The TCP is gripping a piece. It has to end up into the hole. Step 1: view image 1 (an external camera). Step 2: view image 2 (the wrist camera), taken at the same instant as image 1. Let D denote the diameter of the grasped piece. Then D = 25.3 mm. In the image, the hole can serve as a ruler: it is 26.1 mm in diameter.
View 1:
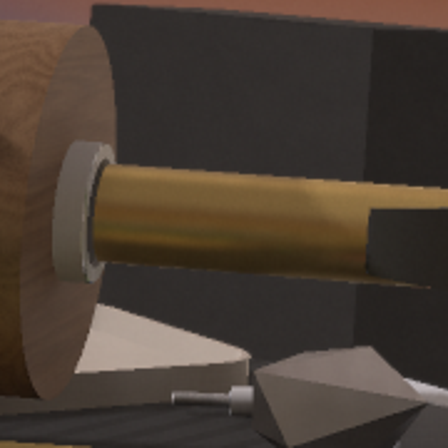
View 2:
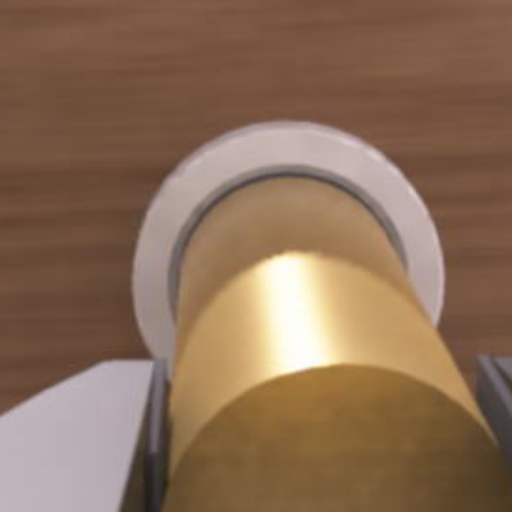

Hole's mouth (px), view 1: (100, 212)
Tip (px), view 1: (105, 212)
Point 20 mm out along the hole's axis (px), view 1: (174, 218)
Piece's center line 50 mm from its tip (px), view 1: (292, 227)
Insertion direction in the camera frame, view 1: [-0.99, -0.05, 0.11]
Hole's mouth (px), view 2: (288, 284)
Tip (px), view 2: (288, 286)
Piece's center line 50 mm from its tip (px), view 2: (309, 384)
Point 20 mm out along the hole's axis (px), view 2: (295, 318)
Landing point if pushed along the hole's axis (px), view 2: (288, 284)
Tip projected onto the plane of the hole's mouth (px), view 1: (100, 212)
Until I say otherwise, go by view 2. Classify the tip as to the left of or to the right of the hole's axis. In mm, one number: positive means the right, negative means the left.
0
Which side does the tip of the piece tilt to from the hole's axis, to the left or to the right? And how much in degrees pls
0°
